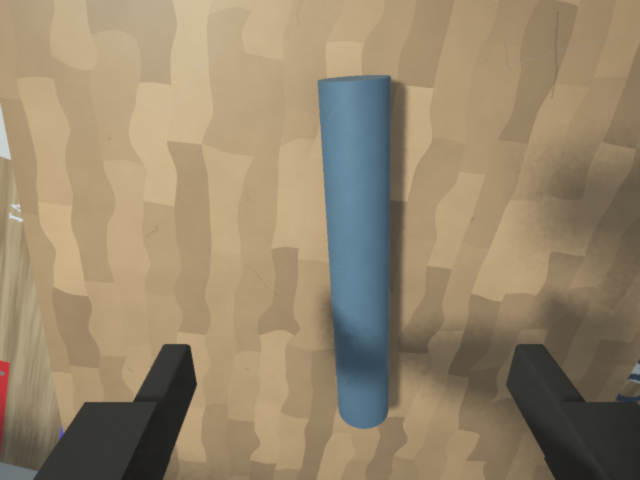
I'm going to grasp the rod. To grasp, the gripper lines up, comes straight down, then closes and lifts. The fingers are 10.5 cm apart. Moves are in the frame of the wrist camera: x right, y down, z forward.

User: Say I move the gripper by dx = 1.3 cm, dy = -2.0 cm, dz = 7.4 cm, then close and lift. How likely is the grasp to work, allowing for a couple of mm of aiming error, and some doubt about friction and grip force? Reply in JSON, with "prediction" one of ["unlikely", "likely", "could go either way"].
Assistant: {"prediction": "unlikely"}
